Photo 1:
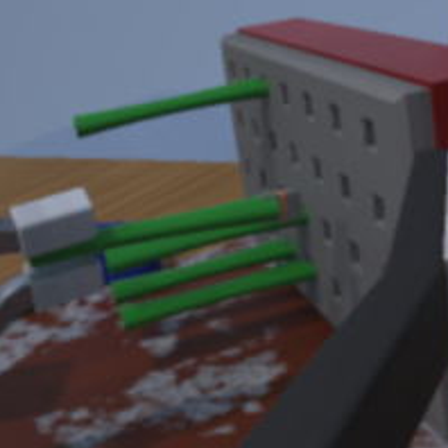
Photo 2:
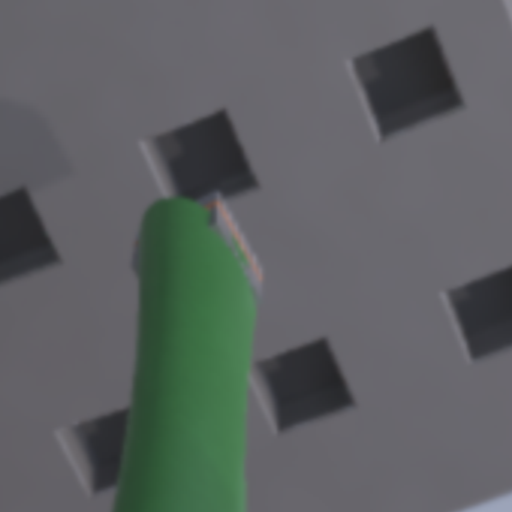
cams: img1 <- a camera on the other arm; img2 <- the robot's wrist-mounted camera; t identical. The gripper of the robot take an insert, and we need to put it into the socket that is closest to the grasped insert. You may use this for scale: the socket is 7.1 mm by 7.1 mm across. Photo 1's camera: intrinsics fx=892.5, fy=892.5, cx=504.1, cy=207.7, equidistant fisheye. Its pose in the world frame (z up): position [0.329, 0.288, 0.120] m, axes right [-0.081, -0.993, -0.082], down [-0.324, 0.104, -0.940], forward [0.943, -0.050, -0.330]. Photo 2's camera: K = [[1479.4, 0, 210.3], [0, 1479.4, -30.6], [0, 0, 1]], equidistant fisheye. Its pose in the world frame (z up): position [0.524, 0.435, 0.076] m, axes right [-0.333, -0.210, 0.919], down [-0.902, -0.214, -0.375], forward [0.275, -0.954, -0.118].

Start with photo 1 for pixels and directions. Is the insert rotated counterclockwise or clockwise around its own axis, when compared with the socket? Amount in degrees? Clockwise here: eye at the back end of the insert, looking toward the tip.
Counterclockwise, 6 degrees
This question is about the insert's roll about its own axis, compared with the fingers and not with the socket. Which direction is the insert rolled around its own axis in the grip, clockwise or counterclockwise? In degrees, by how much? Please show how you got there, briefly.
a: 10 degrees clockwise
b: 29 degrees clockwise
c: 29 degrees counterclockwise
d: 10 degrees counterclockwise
Across its tip, its midline runs from (297, 192) to (300, 212)
Square in the fingers, that would run from (298, 194) to (298, 210)
So it's rolled about 29° counterclockwise
=> c
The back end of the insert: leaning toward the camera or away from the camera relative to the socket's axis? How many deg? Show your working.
If it were straight, the insert would be seen about 76° from end-on
It's seen about 77° from end-on
Its back end leans 77 - 76 = 1° away from the camera, so its tip points toward the camera
=> Away, 1 degree
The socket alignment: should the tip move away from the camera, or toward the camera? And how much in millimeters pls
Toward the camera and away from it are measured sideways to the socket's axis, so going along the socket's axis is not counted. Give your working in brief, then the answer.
Photo 1: tip at (298, 202), socket at (344, 188)
Photo 2: tip at (199, 242), socket at (199, 165)
Let g be the gap along the axis, d the offset away from photo 1's camera, and s the offset downward in photo 1
s ≈ 0.5 mm
In photo 1 it looks 11.9 mm out along the axis: 0.95 g + 0.3 d = 11.9
In photo 2 it looks 0.9 mm across the axis (right is positive): -0.76 d - 0.65 s = 0.9
Solving: g = 13.0 mm, d = -1.6 mm
=> Away, 1.6 mm
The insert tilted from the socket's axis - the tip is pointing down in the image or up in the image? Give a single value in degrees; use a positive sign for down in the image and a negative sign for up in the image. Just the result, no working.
4
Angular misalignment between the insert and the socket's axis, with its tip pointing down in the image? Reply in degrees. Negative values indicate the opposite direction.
4
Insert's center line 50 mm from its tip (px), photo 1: (98, 239)
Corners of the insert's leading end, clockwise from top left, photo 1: (294, 190), (299, 193), (302, 214), (297, 210)
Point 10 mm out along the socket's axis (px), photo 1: (307, 198)
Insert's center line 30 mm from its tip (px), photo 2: (189, 416)
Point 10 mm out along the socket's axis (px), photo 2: (193, 208)
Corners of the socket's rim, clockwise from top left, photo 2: (142, 142), (222, 111), (256, 187), (177, 217)
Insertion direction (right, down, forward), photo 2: [0.04, -0.20, 0.98]
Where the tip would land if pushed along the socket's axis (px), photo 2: (207, 183)
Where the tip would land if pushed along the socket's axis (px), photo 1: (347, 190)
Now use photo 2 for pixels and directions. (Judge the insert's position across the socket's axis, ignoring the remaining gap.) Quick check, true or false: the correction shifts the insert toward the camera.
True
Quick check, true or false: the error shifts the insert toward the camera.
False
